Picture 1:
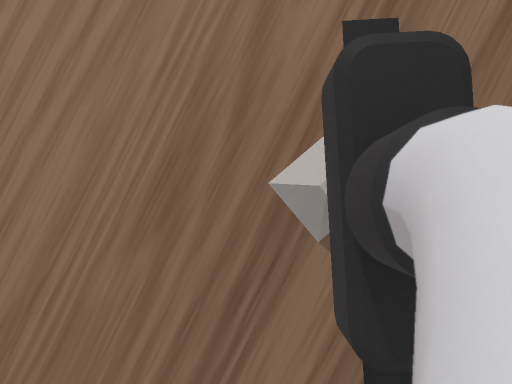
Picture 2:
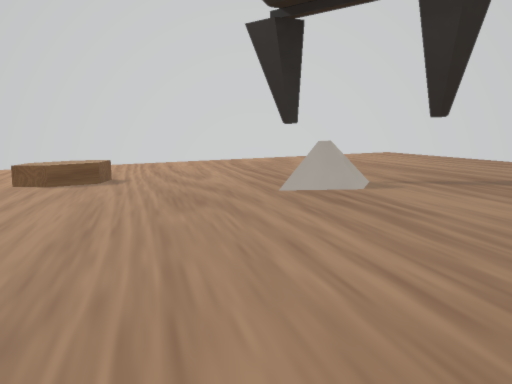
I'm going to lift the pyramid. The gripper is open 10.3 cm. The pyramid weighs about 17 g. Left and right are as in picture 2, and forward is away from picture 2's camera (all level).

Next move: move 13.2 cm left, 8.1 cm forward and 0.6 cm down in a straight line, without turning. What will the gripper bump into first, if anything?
Nothing
